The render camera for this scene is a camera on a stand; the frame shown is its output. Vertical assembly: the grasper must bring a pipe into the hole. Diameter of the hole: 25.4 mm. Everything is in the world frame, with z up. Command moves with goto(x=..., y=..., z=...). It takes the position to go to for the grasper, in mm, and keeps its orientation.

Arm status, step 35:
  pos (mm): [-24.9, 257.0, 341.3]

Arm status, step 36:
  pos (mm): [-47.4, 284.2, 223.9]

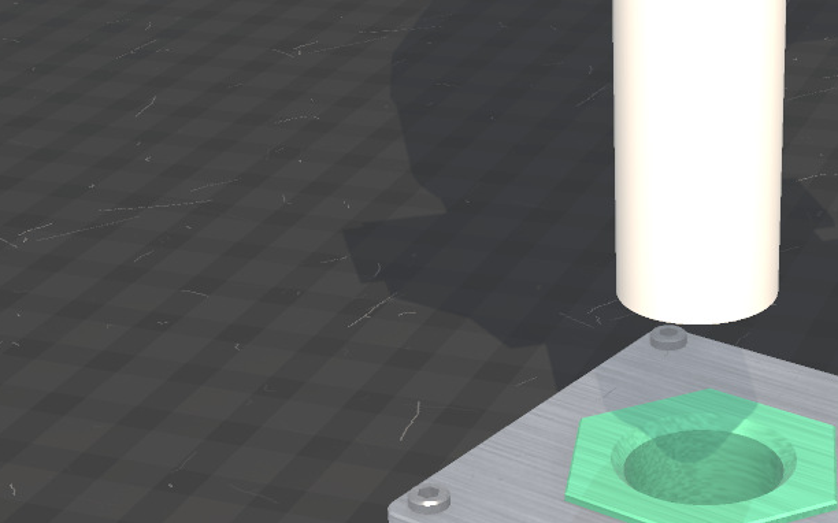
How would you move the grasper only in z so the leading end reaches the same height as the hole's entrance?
goto(x=-47.4, y=284.2, z=196.7)
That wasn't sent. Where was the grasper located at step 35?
[-24.9, 257.0, 341.3]
